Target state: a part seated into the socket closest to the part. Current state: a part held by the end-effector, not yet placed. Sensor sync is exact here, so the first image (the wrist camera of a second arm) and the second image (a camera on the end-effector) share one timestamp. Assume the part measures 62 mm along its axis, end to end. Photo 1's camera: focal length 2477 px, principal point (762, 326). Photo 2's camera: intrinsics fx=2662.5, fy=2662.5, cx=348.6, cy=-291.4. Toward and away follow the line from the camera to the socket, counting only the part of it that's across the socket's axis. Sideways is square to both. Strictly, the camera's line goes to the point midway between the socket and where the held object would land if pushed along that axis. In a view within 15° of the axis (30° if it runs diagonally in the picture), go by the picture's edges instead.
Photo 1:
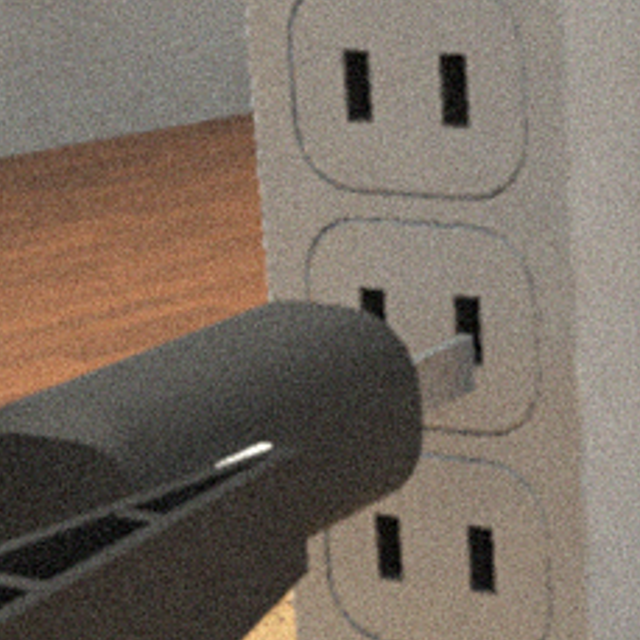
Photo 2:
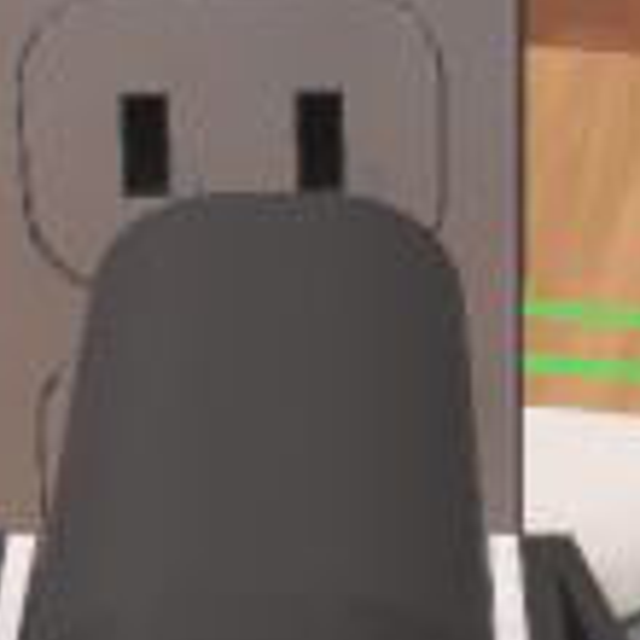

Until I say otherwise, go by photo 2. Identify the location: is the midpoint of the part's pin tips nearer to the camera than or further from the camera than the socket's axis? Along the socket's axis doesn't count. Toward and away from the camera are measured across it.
Further

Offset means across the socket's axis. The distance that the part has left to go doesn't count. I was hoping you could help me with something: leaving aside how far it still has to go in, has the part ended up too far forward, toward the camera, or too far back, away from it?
back

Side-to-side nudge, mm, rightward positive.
-3.8 mm

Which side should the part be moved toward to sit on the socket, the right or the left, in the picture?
left

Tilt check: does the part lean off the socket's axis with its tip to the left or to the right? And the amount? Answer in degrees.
Right, 1°

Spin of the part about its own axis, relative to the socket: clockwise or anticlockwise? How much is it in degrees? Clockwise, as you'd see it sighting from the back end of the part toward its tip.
Clockwise, 1°
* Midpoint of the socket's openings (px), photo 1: (420, 326)
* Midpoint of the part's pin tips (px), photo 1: (421, 355)
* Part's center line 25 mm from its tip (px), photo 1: (291, 415)
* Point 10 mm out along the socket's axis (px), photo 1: (373, 348)
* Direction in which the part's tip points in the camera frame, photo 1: [0.42, -0.24, 0.88]
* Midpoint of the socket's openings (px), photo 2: (232, 144)
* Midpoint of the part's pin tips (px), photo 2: (284, 201)
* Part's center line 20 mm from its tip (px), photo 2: (276, 350)
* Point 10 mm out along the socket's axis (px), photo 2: (229, 209)
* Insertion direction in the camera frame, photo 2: [-0.01, -0.30, 0.95]
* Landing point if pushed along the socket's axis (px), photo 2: (284, 161)
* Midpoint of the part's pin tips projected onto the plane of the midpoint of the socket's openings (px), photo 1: (449, 342)
